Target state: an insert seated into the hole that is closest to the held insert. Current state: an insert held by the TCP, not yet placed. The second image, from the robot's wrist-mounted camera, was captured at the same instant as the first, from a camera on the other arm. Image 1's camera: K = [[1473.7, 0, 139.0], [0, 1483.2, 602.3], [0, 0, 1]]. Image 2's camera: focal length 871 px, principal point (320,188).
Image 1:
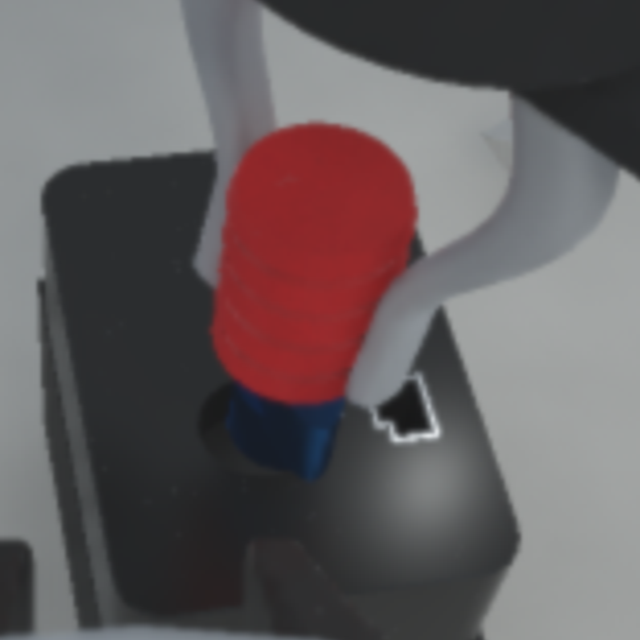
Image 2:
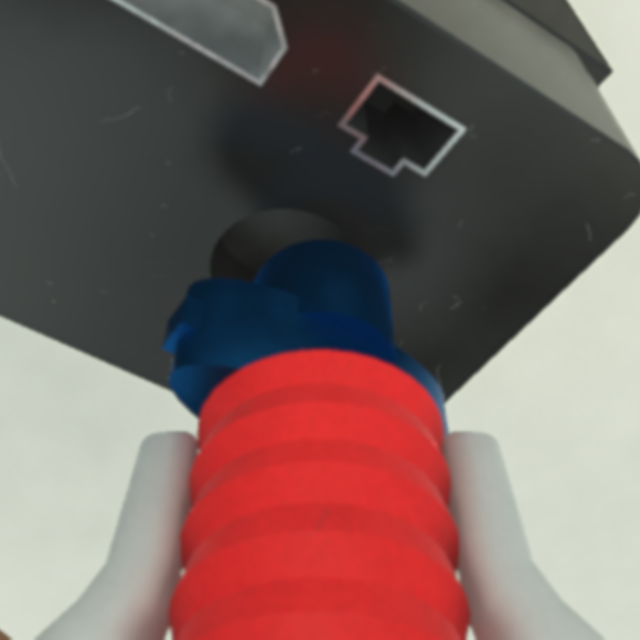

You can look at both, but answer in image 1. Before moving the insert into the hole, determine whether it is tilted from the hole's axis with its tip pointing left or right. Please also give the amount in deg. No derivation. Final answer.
0 degrees

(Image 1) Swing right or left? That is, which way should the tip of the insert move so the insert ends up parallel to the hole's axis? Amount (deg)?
0 degrees

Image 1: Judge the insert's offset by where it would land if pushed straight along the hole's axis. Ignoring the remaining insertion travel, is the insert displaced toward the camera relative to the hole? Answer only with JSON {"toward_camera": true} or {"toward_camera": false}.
{"toward_camera": true}

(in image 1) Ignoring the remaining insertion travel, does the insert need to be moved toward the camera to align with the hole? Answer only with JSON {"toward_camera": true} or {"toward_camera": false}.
{"toward_camera": false}

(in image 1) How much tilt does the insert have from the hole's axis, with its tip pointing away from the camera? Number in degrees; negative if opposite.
0

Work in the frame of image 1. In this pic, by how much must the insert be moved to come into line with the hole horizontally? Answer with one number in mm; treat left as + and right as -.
+4.0 mm
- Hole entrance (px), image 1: (256,426)
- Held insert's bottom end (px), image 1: (280,428)
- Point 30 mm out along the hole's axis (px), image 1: (276,309)
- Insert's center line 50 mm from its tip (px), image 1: (320,212)
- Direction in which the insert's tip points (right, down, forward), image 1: [-0.03, 0.49, 0.87]
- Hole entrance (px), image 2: (284,270)
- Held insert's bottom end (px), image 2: (321,290)
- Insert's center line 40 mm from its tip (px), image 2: (319,573)
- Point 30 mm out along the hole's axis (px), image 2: (275,449)
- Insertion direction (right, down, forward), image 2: [0.00, -0.55, 0.84]
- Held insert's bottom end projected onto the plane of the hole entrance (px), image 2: (321,270)
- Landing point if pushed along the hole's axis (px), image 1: (277,443)
